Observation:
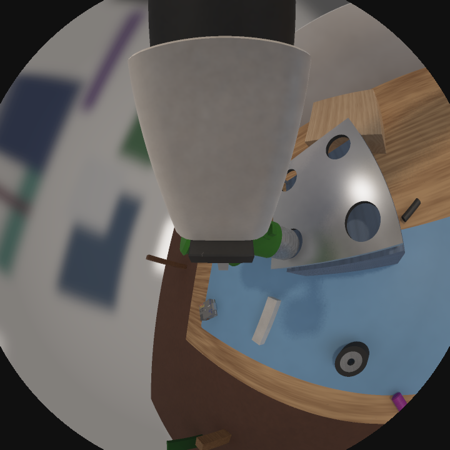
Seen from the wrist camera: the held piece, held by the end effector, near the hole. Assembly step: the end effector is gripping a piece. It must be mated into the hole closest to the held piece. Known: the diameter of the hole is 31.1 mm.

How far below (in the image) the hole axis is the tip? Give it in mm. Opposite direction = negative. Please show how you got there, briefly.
Tip at (290, 245), hole at (290, 243)
Gap along the axis ≈ 1.6 mm
Pushed straight in, it lands at (291, 246)
Its miss has a component of 2.4 px down in the image
Scale that way ≈ 1.0 px/mm
Offset = 2.4 / 1.0 = 2.4 mm
Answer: 2.4

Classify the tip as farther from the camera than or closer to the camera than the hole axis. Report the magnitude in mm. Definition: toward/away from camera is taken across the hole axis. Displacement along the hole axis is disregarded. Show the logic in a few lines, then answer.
Tip at (290, 245), hole at (290, 243)
Gap along the axis ≈ 1.6 mm
Pushed straight in, it lands at (291, 246)
Its miss has a component of 1.3 px closer to the camera
Scale that way ≈ 0.69 px/mm
Offset = 1.3 / 0.69 = 1.9 mm
Answer: closer, 1.9 mm

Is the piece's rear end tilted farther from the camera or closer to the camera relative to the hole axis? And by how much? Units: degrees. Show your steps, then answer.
If it were straight, the piece would be seen about 44° from end-on
It's seen about 47° from end-on
Its rear end leans 47 - 44 = 3° farther from the camera, so its tip points closer to the camera
Answer: farther, 3°

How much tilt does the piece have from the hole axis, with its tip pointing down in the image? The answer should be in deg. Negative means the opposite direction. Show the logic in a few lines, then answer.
Tip at (290, 245)
30 mm back along its center line: (266, 238)
If it were straight, that would be at (267, 238)
The difference has a component of 0.5 px down in the image
At about 1.13 px/mm, that's 0.5 / 1.13 = 0.4 mm
Its rear end leans asin(0.4 / 30) = 1° that way, so its tip points up in the image
Answer: -1
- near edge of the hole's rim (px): (301, 246)
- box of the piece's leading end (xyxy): [281, 233, 299, 258]
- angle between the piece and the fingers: 65°
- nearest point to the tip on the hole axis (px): (289, 243)
